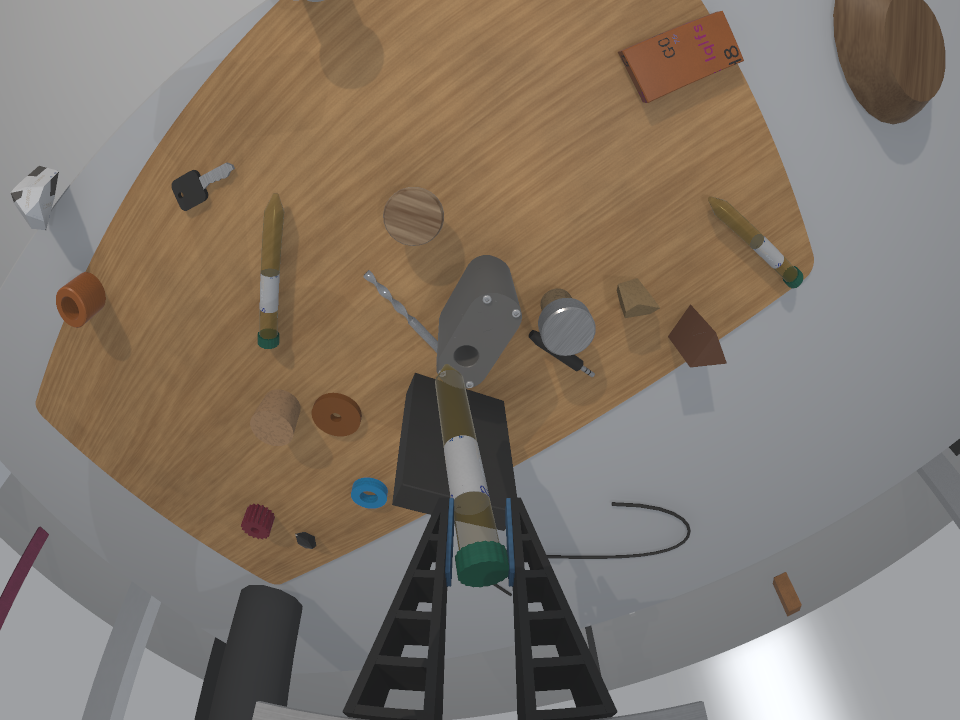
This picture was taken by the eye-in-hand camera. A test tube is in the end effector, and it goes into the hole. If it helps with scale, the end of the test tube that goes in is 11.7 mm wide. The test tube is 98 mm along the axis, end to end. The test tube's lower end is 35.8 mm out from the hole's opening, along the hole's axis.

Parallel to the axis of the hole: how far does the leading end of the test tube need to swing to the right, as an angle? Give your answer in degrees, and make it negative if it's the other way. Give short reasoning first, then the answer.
Leading end at [446, 366]
50 mm back along its center line: [461, 450]
If it were straight, that would be at [445, 449]
The difference has a component of 16.3 px to the right
At about 2.95 px/mm, that's 16.3 / 2.95 = 5.5 mm
Its tail end leans asin(5.5 / 50) = 6° that way, so its leading end points to the left
Answer: 6
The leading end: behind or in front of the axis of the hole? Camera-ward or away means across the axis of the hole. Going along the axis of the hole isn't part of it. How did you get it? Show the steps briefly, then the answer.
Leading end at [446, 366], hole at [466, 356]
Gap along the axis ≈ 35.8 mm
Pushed straight in, it lands at [448, 326]
Its miss has a component of 30.6 px toward the viewer
Scale that way ≈ 1.72 px/mm
Offset = 30.6 / 1.72 = 17.8 mm
Answer: in front
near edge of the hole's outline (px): [466, 345]
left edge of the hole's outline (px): [453, 356]
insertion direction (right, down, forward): [-0.05, -0.54, 0.84]
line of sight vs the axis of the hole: 33°
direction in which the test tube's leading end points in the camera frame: [-0.16, -0.56, 0.82]
